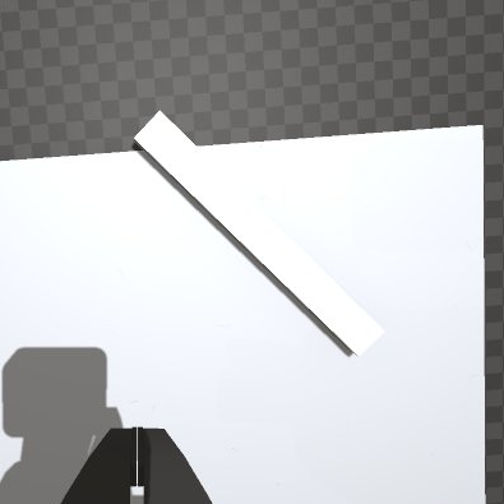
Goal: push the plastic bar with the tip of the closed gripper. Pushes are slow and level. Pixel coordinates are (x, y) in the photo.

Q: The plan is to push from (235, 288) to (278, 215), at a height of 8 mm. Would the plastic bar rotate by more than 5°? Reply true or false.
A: true
